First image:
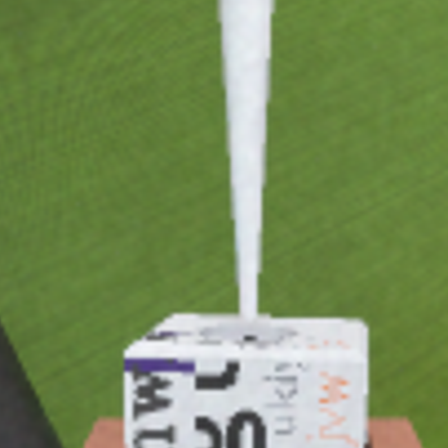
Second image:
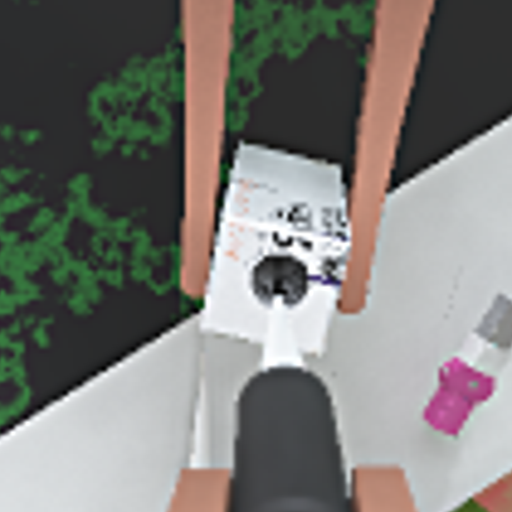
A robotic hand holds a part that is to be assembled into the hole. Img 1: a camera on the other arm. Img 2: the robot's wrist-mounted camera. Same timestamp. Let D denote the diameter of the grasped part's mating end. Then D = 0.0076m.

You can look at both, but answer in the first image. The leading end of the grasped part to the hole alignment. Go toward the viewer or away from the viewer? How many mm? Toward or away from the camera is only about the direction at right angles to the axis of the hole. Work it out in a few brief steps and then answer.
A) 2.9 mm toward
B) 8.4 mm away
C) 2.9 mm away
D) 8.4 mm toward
The first image: tip at (248, 317), hole at (247, 332)
The second image: tip at (277, 300), hole at (280, 281)
Let g be the gap along the axis, d the offset away from the first image's camera, and s the offset to the right in the first image
s ≈ 0.1 mm
In the first image it looks 1.4 mm out along the axis: 0.99 g + 0.15 d = 1.4
In the second image it looks 3.0 mm out along the axis: 0.3 g + 0.95 d - 0.07 s = 3.0
Solving: g = 1.0 mm, d = 2.9 mm
Answer: A
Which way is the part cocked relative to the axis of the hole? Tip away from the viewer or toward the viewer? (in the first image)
Away
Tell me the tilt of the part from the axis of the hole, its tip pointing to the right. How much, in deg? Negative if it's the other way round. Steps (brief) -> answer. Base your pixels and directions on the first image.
Tip at (248, 317)
20 mm back along its center line: (246, 101)
If it were straight, that would be at (251, 101)
The difference has a component of 4.8 px to the left
At about 10.82 px/mm, that's 4.8 / 10.82 = 0.4 mm
Its tail end leans asin(0.4 / 20) = 1° that way, so its tip points to the right
Answer: 1
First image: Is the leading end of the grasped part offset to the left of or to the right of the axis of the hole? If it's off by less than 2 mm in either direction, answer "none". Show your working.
Tip at (248, 317), hole at (247, 332)
Gap along the axis ≈ 1.0 mm
Pushed straight in, it lands at (248, 327)
Its miss has a component of 0.7 px to the right
Scale that way ≈ 10.27 px/mm
Offset = 0.7 / 10.27 = 0.1 mm
Answer: none
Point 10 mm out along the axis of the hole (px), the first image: (248, 224)
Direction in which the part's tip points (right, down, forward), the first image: [0.01, 0.94, 0.34]
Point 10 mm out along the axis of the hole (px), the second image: (279, 301)
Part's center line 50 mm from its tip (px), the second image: (284, 398)
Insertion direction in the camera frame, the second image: [0.00, -0.51, 0.86]
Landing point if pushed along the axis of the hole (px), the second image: (277, 298)
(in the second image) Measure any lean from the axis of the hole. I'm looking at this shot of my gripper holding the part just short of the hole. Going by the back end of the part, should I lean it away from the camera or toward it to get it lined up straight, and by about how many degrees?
Away from the camera, 5°
